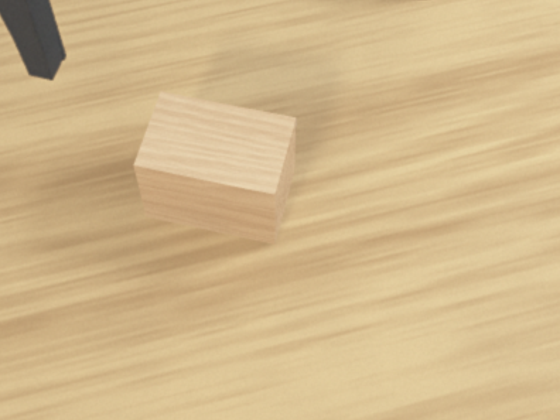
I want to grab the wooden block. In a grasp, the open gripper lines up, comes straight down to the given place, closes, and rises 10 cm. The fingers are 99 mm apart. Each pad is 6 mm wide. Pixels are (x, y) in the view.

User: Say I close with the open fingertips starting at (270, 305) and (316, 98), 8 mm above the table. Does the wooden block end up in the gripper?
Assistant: No.
